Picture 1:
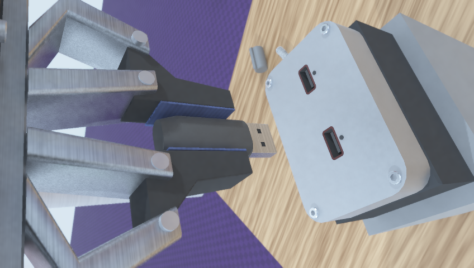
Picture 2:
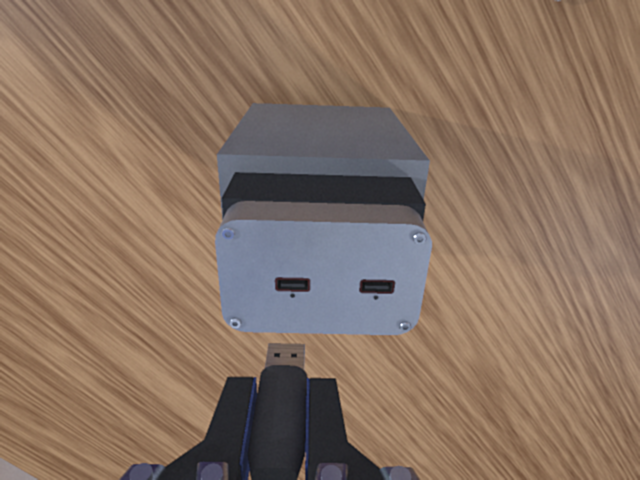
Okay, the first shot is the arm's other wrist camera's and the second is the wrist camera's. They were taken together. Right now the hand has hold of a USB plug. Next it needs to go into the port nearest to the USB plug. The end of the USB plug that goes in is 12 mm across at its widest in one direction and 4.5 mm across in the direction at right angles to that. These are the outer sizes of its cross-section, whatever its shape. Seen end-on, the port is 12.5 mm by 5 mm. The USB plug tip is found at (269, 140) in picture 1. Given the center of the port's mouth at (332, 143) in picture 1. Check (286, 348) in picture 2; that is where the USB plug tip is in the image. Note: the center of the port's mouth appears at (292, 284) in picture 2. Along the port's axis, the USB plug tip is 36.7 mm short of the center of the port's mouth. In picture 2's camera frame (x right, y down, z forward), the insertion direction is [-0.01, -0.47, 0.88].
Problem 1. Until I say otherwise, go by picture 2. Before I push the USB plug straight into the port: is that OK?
Yes. It's lined up and straight, so guide it straight in.

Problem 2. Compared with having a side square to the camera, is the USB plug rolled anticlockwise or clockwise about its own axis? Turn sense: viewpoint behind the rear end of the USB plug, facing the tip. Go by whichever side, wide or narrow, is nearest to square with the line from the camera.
Anticlockwise
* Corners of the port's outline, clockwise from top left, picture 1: (323, 133), (331, 127), (342, 153), (333, 158)
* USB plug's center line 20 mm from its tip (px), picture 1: (224, 139)
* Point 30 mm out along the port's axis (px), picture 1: (282, 141)
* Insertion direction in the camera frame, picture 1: [0.81, 0.04, 0.58]
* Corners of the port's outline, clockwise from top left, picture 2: (277, 279), (308, 279), (308, 290), (277, 289)
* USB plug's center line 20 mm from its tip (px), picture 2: (282, 396)
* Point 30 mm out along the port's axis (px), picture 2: (288, 334)
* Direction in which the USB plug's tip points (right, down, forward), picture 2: [0.00, -0.47, 0.88]
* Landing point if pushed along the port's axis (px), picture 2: (292, 284)
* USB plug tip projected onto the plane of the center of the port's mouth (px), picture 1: (332, 143)
